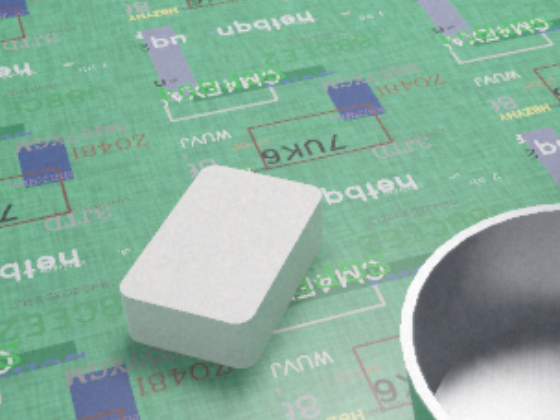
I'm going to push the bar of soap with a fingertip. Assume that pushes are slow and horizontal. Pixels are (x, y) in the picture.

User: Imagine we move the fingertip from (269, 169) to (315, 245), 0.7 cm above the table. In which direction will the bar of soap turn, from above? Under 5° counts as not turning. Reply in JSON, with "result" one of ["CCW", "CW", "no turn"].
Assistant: {"result": "CW"}
